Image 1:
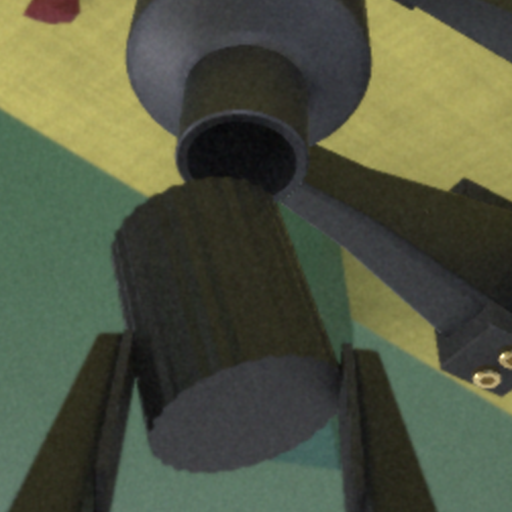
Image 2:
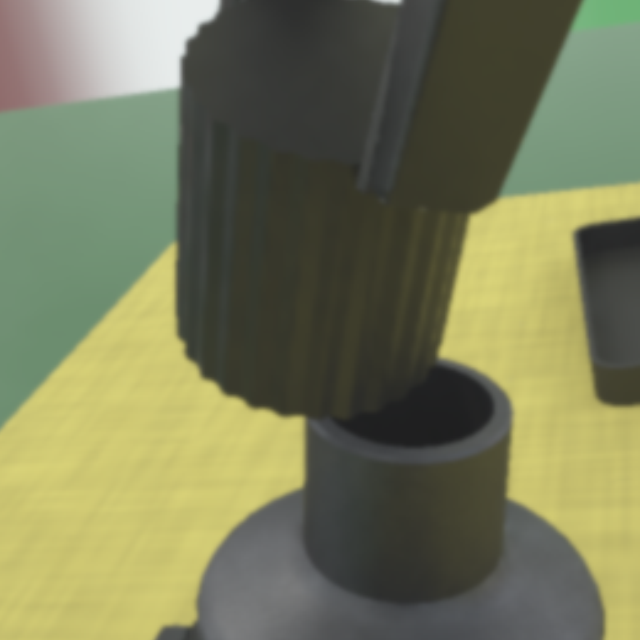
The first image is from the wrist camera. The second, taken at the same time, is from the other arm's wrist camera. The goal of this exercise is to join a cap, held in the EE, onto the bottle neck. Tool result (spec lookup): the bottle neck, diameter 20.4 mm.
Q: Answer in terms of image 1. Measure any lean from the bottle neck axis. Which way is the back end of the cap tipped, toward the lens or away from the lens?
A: Away from the lens

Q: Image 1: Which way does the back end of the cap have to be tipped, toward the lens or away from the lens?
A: Toward the lens

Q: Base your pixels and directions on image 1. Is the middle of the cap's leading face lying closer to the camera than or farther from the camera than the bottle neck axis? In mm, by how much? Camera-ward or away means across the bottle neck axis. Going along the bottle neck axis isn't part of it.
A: farther, 8.1 mm

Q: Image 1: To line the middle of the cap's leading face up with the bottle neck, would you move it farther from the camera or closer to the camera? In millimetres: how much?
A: closer, 8.1 mm

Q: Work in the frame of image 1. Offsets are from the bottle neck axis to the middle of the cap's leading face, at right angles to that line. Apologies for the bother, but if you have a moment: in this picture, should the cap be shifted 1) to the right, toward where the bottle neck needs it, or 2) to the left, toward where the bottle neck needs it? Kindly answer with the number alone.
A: 1

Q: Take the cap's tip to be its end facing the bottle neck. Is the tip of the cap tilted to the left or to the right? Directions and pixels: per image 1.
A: The tip is tilted to the left.

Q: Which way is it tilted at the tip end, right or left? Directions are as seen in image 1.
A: left
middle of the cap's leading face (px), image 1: x=196, y=236
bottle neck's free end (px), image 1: x=241, y=162
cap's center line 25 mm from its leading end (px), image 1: x=241, y=391
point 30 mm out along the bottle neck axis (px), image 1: x=230, y=334
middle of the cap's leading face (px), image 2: x=310, y=317
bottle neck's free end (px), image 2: x=409, y=401
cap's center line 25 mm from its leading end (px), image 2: x=336, y=103
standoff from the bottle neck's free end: 7.9 mm
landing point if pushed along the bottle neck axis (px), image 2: x=309, y=389
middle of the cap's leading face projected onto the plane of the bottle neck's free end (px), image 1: x=201, y=196
